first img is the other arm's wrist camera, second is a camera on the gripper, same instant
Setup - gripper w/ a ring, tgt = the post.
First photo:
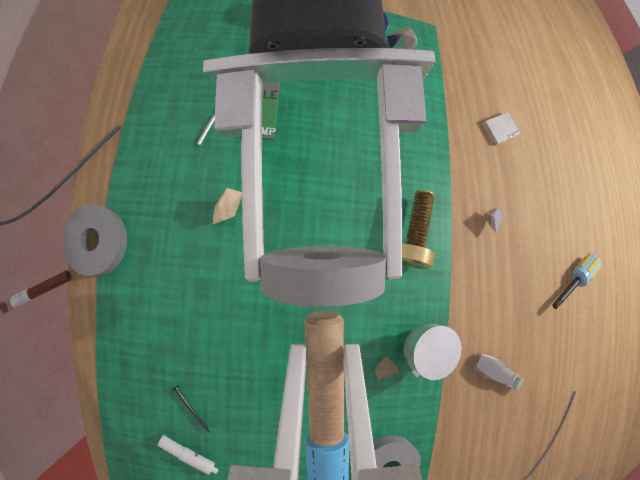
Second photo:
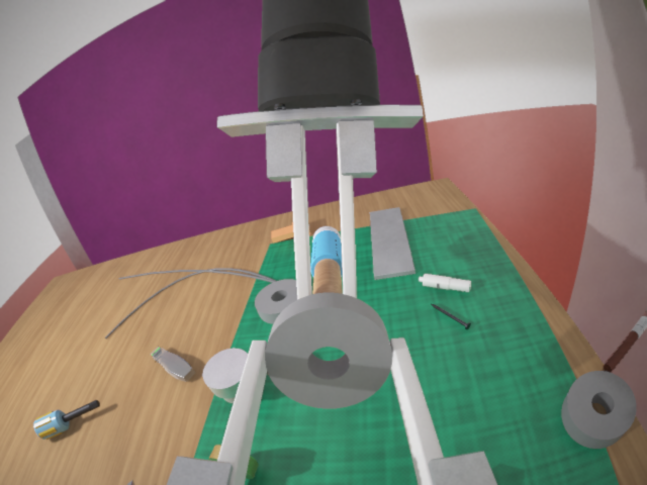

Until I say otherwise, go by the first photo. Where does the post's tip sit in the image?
[323, 315]
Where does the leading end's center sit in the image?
[323, 287]
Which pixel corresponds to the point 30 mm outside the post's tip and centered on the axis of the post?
[322, 243]
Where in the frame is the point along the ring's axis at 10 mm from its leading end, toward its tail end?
[323, 263]
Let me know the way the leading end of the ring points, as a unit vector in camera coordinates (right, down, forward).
[0.01, 0.99, 0.15]
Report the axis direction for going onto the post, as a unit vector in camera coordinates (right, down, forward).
[0.02, 1.00, 0.09]
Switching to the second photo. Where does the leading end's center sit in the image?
[328, 345]
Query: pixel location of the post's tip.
[328, 326]
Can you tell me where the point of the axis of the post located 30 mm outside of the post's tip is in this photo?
[329, 369]
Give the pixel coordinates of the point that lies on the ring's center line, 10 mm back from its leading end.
[328, 358]
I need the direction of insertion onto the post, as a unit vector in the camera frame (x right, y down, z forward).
[-0.01, -0.35, 0.94]
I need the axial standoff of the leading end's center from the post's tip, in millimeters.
11.6 mm
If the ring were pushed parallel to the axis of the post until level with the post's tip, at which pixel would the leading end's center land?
[328, 330]
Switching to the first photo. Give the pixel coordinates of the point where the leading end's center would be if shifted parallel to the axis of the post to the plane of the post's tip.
[323, 313]
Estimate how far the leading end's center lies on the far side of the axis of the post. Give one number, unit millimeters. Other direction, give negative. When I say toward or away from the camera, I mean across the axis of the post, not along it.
2.0
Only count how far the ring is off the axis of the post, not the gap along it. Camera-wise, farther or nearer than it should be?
Farther
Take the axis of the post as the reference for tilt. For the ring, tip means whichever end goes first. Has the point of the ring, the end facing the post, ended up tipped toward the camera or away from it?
Away from it
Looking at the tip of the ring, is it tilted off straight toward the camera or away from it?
Away
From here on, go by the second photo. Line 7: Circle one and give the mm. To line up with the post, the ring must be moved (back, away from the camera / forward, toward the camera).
Forward, toward the camera, 2.0 mm
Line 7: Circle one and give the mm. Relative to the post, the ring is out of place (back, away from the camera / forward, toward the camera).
Back, away from the camera, 2.0 mm
